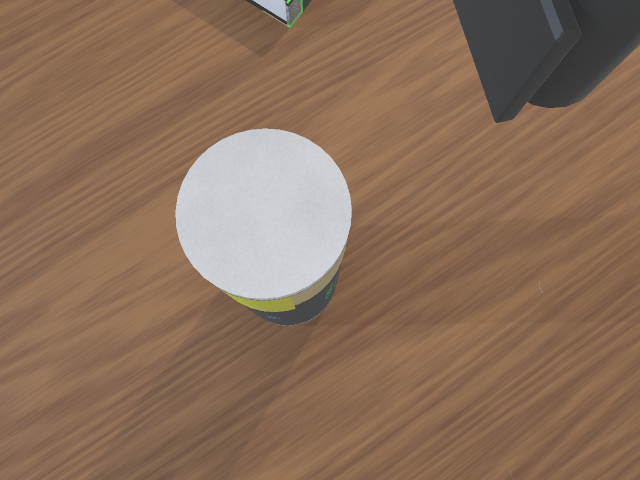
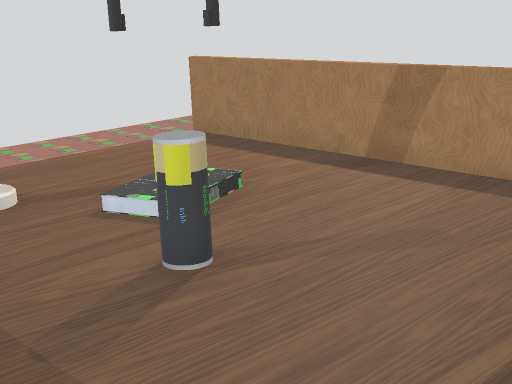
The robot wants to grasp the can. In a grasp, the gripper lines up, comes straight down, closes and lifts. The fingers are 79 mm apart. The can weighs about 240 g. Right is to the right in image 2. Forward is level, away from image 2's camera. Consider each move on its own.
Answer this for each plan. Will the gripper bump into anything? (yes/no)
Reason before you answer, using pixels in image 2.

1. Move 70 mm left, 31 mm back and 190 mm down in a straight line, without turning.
Path of the gripper's tip: [166, 28] to [103, 235]
Height above the table: 239 mm to 49 mm
After 114 mm, a finger hits the can at [175, 140].
Answer: yes

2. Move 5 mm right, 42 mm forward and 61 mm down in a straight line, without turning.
Path of the gripper's tip: [166, 28] to [180, 88]
Height above the table: 239 mm to 178 mm
Nothing is in the way.
Answer: no

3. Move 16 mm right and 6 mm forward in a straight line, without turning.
Path of the gripper's tip: [166, 28] to [183, 27]
Height above the table: 239 mm to 239 mm
Nothing is in the way.
Answer: no

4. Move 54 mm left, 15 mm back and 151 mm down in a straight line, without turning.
Path of the gripper's tip: [166, 28] to [119, 191]
Height above the table: 239 mm to 88 mm
After 112 mm, a finger hits the can at [172, 137].
Answer: yes

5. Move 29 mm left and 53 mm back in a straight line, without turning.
Path of the gripper's tip: [166, 28] to [124, 31]
Height above the table: 239 mm to 239 mm
Nothing is in the way.
Answer: no
